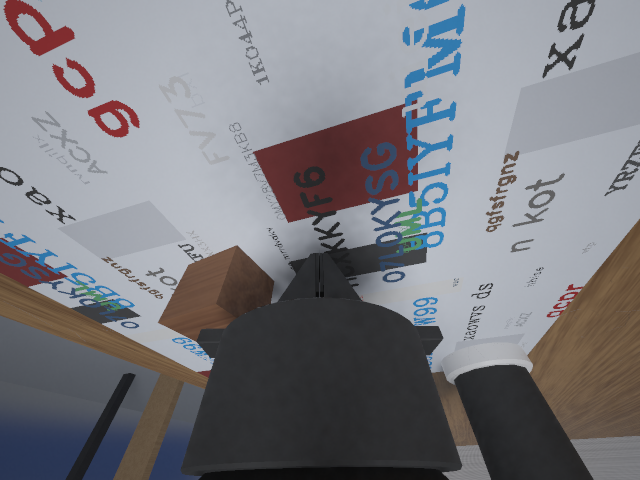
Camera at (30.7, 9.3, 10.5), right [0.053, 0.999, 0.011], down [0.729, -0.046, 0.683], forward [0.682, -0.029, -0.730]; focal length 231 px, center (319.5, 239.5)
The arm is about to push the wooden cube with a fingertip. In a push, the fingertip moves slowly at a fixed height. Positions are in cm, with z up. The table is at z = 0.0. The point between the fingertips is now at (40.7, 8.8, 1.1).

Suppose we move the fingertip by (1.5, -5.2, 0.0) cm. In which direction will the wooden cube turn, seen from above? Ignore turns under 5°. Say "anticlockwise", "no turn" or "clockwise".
anticlockwise
